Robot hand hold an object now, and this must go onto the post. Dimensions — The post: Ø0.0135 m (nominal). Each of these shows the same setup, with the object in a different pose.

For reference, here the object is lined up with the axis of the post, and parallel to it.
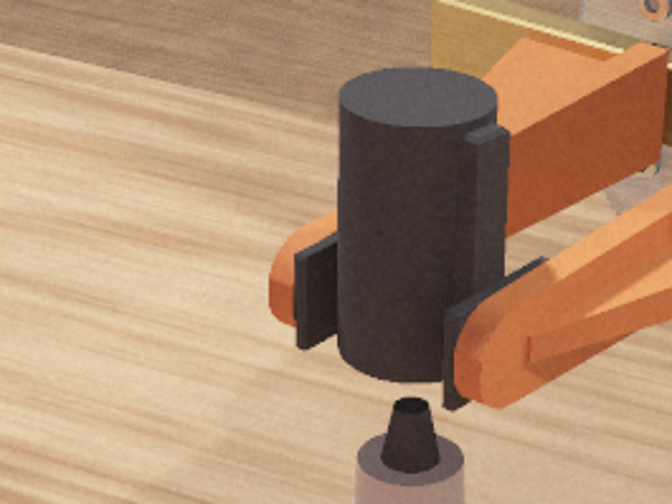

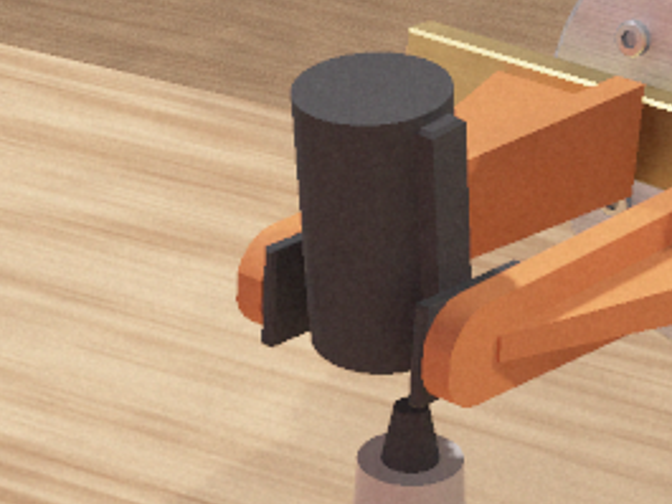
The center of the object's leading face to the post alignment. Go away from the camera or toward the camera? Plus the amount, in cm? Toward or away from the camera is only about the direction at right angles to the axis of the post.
Away, 0.1 cm
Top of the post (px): [411, 405]

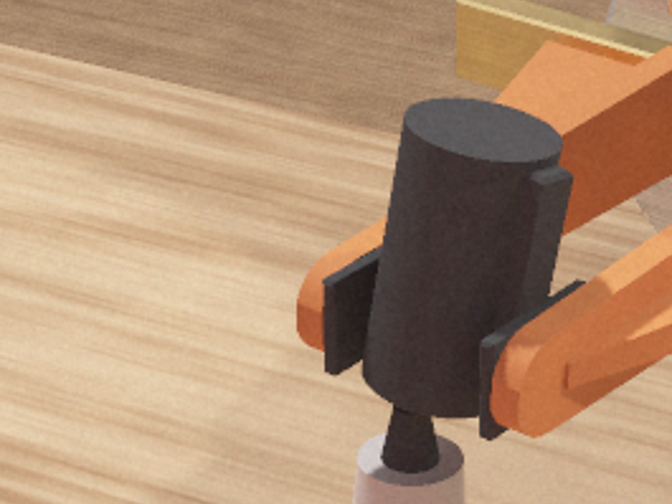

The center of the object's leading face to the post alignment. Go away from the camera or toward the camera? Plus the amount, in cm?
Away, 0.5 cm
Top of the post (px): [411, 405]

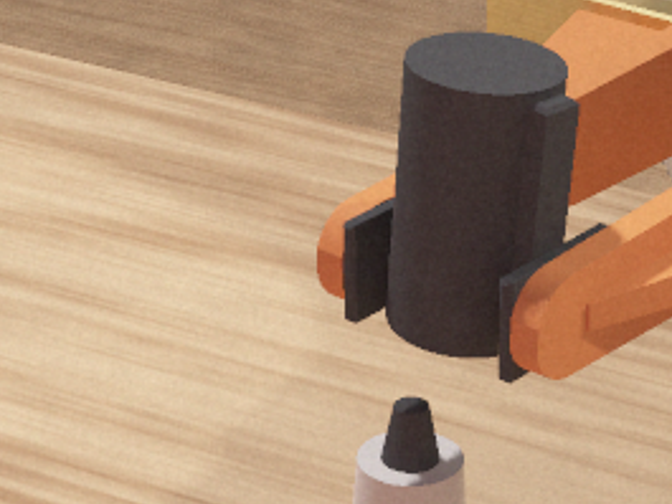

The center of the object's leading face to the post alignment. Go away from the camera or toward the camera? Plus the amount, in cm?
Away, 0.4 cm
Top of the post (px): [411, 405]

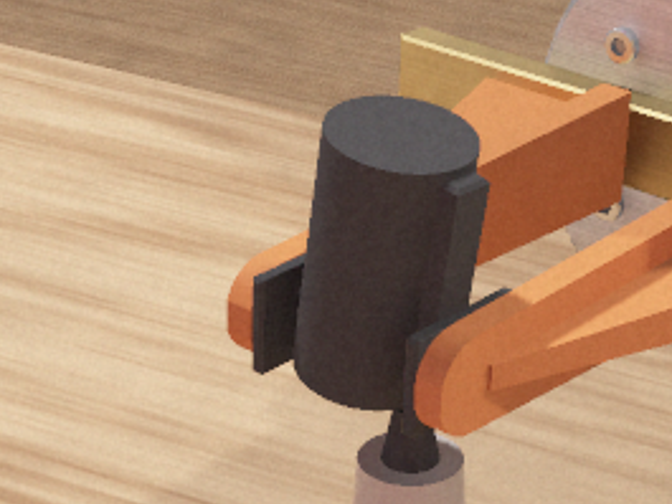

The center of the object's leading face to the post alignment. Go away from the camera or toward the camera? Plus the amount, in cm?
Toward, 0.1 cm
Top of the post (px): [411, 405]

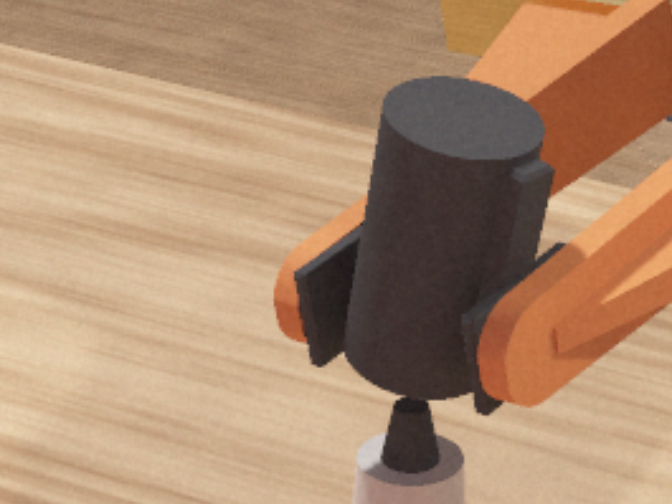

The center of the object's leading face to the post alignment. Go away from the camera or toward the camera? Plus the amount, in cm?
Away, 0.4 cm
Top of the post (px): [411, 405]

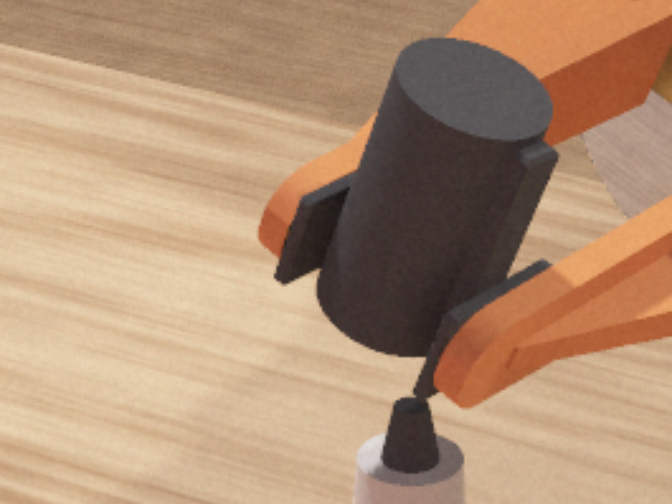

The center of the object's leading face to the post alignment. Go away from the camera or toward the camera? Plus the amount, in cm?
Away, 0.1 cm
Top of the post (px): [411, 405]

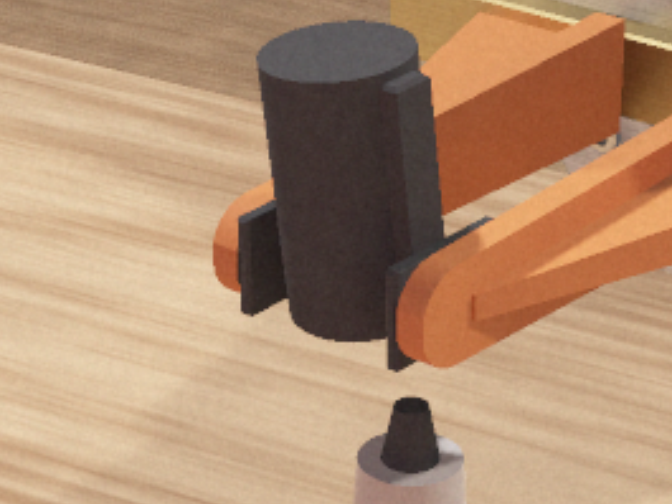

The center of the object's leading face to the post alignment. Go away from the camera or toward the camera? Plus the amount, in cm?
0.0 cm
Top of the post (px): [411, 405]
